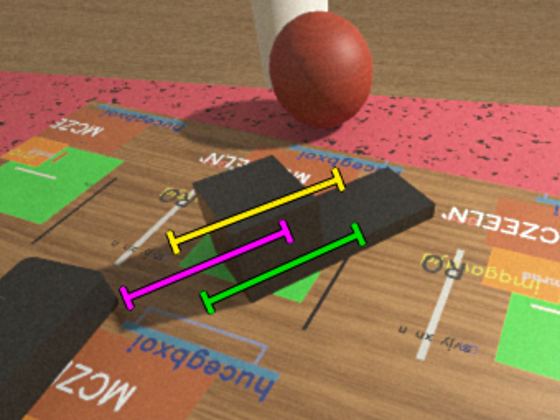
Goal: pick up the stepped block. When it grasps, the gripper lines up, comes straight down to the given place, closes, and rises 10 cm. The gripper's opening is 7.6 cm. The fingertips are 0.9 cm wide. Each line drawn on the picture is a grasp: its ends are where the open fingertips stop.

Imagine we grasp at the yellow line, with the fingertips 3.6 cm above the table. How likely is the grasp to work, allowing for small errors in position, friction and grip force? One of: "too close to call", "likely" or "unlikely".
likely
